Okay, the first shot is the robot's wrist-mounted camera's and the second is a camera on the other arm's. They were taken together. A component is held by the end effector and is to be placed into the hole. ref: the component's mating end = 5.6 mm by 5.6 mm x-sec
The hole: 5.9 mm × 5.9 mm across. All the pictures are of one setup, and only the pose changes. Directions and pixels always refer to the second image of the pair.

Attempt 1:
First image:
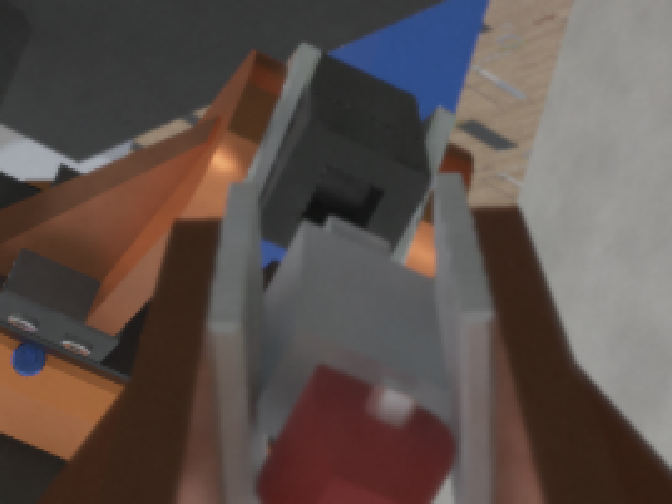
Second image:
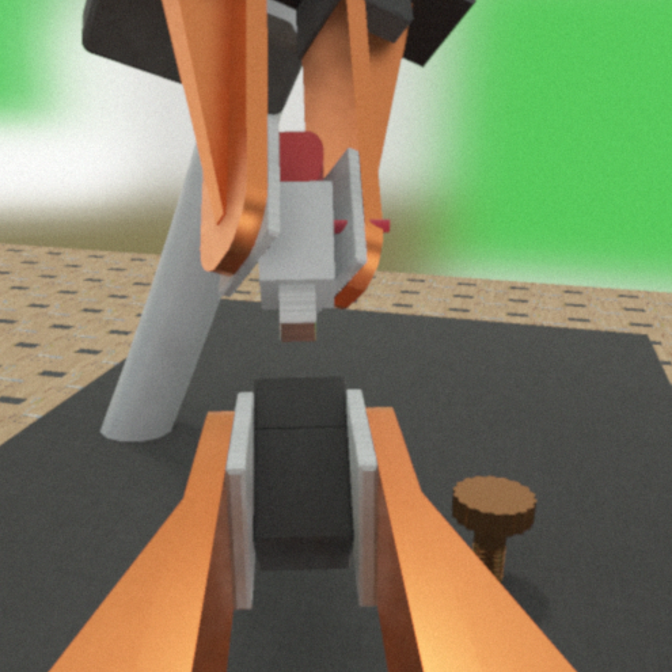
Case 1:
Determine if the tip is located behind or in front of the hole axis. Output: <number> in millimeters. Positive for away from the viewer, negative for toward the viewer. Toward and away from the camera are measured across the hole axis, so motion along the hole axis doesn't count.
0

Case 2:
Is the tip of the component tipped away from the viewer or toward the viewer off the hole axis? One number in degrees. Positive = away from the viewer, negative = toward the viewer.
0

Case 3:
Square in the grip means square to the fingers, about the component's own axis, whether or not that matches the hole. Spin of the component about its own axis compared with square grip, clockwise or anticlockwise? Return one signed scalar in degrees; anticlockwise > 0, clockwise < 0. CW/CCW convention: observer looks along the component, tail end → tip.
-29

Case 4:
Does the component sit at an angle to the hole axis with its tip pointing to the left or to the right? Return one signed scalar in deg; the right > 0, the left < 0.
0

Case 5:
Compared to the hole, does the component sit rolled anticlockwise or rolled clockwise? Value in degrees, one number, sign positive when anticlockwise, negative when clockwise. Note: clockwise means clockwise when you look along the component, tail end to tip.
0

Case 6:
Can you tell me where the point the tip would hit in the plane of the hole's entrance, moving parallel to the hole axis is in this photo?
[299, 397]

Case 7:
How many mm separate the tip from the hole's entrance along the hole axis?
11 mm

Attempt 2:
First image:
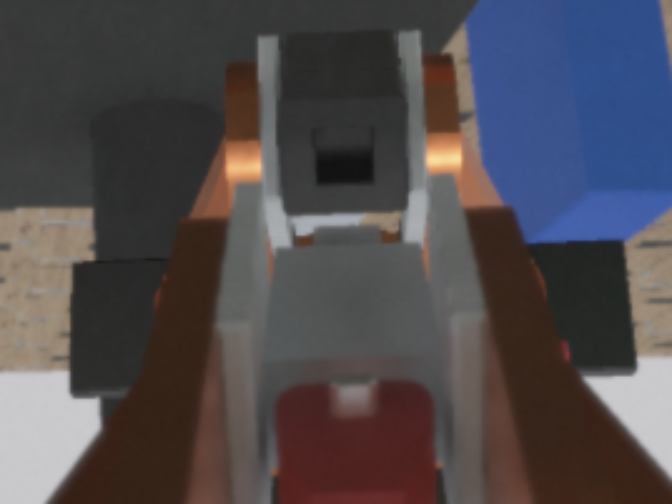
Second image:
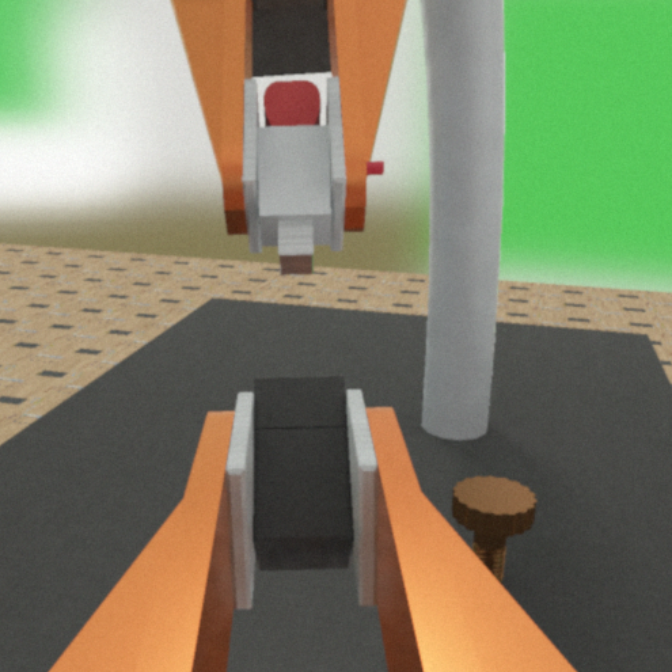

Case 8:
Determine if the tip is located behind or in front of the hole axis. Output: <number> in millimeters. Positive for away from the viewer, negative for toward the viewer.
0

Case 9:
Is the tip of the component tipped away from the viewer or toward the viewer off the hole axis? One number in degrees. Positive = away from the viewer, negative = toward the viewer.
0

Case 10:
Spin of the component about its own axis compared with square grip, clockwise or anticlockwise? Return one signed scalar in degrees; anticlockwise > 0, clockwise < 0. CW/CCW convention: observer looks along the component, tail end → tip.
0

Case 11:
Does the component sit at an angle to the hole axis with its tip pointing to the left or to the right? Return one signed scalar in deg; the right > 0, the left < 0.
0

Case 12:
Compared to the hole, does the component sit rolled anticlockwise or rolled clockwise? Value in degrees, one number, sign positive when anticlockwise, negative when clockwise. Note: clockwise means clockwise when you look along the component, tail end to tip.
0

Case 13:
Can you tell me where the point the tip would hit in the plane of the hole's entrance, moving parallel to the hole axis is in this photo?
[299, 396]

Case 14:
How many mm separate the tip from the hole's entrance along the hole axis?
24 mm

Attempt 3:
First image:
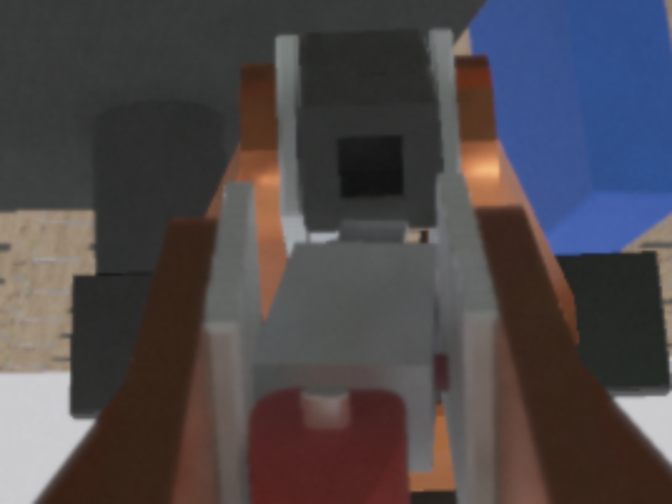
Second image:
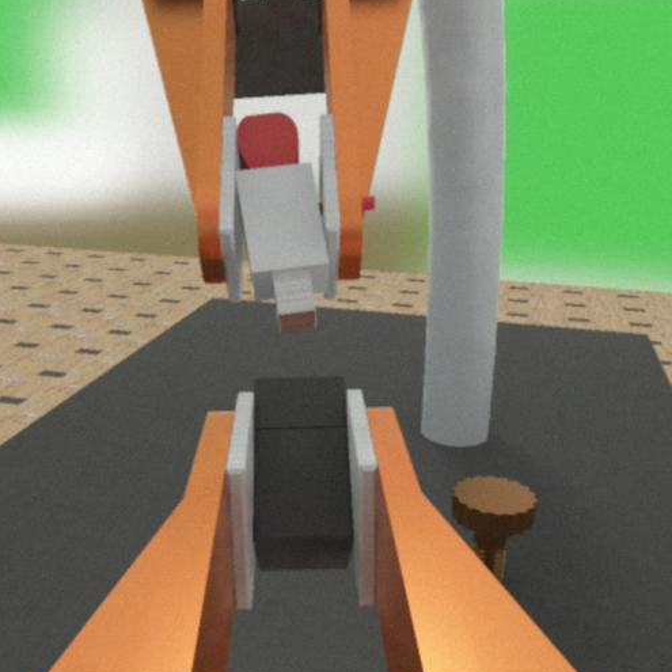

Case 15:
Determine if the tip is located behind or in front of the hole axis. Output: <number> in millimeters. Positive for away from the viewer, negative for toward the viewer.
-3

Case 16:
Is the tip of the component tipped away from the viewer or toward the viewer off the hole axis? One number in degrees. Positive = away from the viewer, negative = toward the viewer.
2

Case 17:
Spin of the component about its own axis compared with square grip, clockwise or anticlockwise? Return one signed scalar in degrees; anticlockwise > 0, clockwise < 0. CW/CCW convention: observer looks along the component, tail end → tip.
0

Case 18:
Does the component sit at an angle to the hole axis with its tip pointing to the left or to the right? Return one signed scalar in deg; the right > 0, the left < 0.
7

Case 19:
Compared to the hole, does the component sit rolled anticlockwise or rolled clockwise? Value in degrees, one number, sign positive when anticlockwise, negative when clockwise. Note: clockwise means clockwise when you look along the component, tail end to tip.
0

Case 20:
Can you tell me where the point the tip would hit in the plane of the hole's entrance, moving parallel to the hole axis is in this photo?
[299, 386]

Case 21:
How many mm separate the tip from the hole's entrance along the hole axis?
11 mm

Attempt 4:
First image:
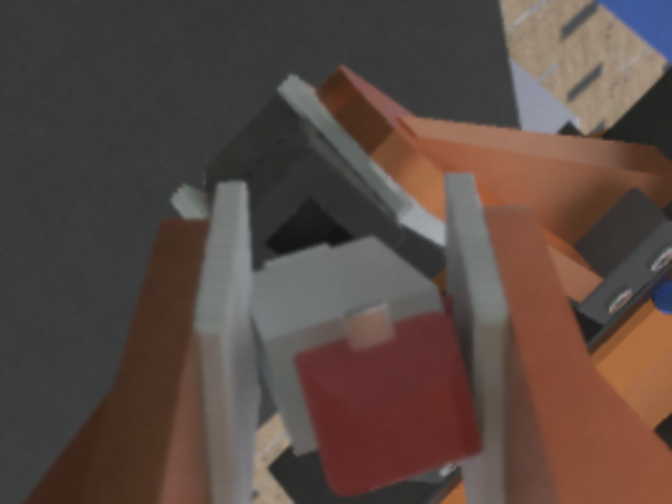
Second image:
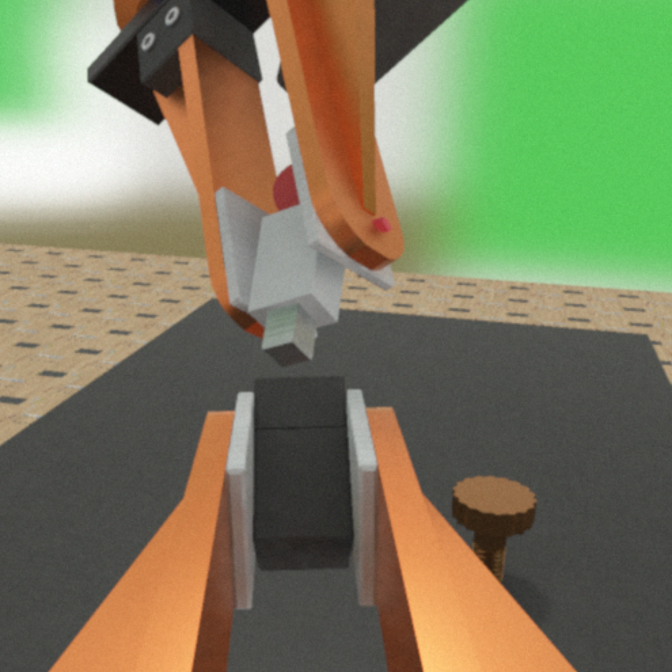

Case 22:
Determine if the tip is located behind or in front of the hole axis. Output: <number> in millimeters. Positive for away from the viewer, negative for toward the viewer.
0

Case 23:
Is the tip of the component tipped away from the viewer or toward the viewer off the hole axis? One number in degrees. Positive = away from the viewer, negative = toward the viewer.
-2

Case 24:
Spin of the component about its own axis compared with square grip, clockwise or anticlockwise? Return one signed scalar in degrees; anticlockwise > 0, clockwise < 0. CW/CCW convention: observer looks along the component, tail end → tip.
13

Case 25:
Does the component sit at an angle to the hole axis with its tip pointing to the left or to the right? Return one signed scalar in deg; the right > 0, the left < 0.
-8

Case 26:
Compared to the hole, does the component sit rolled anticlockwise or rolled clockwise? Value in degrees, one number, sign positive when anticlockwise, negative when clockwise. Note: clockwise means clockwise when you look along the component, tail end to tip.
-31

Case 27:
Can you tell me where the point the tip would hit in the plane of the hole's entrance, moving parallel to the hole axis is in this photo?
[287, 397]

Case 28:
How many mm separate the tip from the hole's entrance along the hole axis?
7 mm

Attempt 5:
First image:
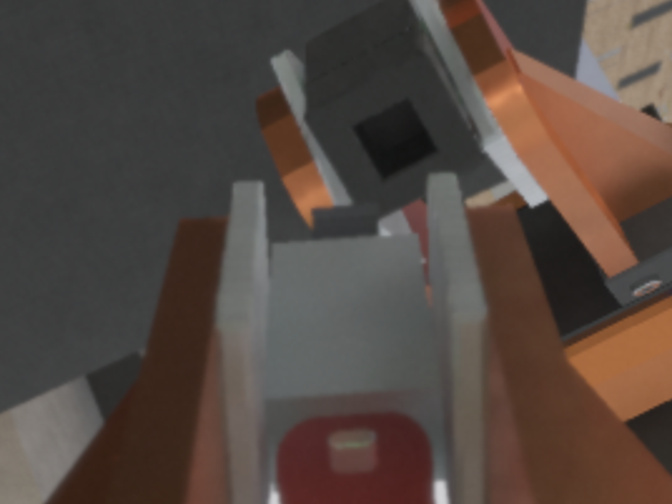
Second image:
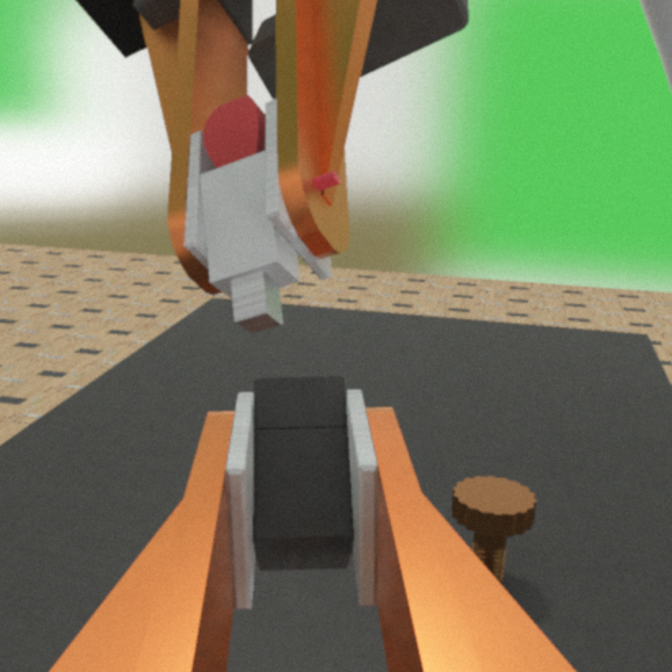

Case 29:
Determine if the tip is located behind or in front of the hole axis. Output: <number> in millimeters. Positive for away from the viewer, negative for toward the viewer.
-1

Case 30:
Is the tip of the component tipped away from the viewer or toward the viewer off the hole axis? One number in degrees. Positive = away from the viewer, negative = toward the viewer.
9

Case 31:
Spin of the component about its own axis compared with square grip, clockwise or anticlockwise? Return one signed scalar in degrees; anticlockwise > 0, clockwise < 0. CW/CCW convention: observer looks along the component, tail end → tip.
2

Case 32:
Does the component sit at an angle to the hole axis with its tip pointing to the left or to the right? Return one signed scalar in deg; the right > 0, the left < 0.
5

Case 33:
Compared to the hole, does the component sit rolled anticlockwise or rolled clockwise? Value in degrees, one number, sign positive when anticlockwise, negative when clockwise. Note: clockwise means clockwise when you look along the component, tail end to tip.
-25

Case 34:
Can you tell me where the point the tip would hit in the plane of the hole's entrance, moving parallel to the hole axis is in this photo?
[258, 394]

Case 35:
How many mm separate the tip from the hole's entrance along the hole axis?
12 mm

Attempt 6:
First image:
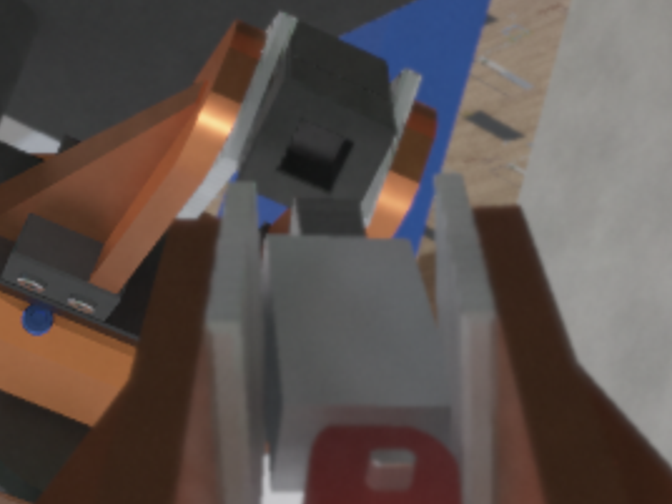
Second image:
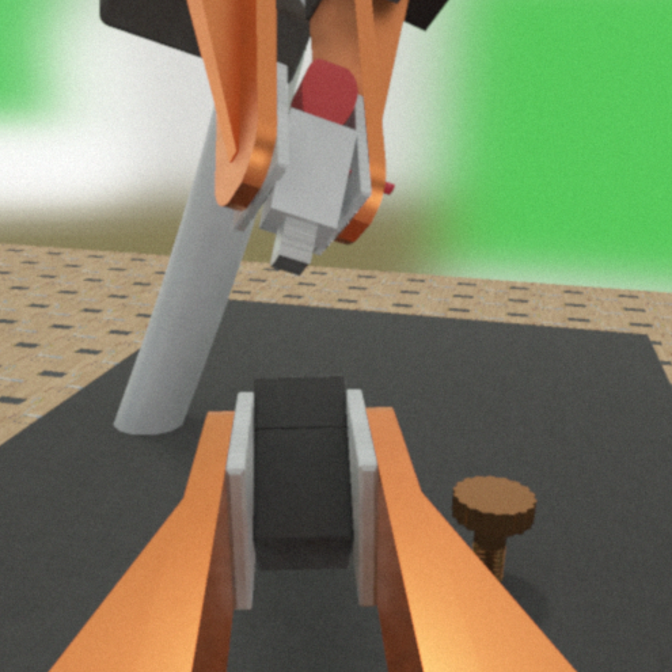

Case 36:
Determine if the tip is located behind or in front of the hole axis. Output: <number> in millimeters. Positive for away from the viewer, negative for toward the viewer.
4

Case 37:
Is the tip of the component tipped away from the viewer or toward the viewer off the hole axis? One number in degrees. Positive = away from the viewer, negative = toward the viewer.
10

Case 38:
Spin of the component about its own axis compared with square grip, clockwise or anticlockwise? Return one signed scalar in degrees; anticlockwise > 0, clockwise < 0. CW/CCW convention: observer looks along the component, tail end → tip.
-10

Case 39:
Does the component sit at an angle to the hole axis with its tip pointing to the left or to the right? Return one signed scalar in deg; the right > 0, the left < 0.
-11

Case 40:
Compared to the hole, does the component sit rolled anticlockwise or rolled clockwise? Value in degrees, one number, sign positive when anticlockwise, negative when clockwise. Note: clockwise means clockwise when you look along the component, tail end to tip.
19

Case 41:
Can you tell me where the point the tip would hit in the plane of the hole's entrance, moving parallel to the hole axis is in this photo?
[292, 408]

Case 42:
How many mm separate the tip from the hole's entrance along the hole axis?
27 mm
